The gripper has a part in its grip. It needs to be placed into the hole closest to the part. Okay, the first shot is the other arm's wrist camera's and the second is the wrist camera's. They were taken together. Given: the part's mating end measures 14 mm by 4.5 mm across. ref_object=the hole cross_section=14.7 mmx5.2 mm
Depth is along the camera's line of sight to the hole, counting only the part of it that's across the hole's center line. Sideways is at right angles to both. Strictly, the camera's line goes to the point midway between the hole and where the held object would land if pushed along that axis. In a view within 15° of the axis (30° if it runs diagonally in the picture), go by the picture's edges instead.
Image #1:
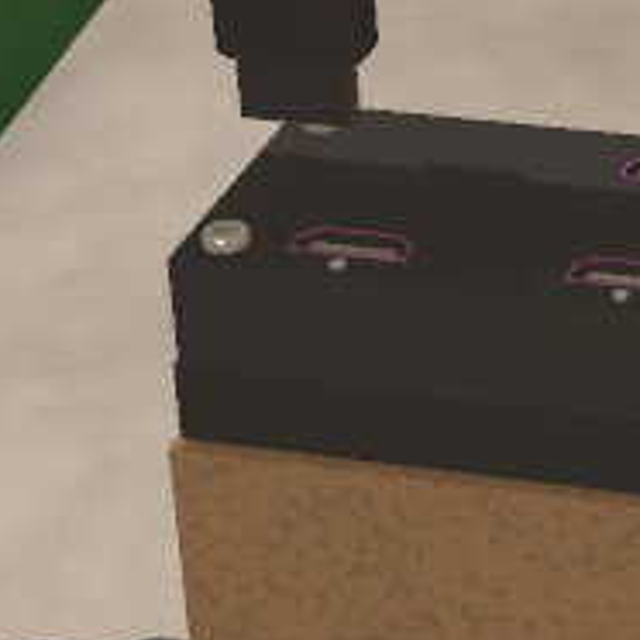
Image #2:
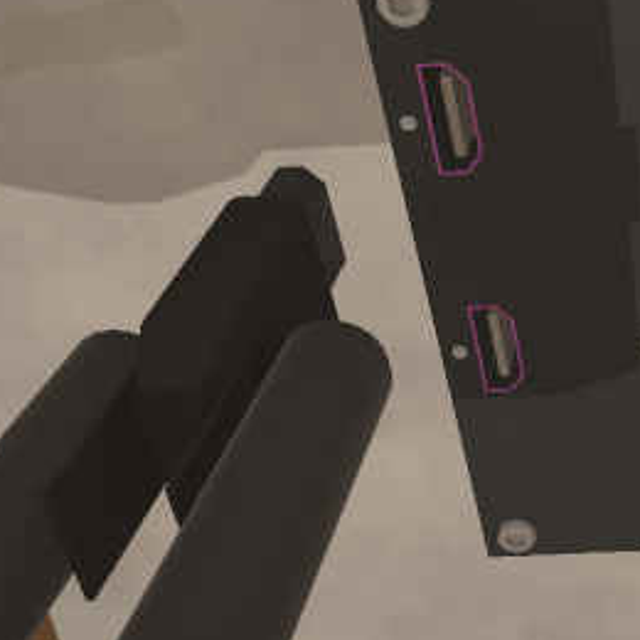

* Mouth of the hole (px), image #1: [353, 243]
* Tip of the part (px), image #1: [304, 115]
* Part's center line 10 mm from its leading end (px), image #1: [297, 41]
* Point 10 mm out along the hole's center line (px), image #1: [348, 174]
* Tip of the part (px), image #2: [316, 221]
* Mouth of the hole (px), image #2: [452, 120]
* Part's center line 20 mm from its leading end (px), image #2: [247, 340]
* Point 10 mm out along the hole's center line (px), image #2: [436, 160]
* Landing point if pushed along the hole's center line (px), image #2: [369, 118]
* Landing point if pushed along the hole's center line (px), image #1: [317, 284]

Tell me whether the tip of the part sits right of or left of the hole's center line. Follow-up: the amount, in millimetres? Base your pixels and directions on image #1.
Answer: 4.7 mm left

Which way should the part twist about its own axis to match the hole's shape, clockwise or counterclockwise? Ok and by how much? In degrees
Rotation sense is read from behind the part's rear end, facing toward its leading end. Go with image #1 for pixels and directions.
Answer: 0°

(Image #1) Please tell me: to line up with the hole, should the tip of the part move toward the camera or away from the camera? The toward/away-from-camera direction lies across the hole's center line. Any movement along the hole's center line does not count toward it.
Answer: Away

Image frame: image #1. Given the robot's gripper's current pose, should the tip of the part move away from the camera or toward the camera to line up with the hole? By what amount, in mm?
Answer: 9.0 mm away

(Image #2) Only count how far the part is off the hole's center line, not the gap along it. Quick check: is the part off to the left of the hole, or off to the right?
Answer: It's off to the left.

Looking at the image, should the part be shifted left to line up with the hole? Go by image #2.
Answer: No
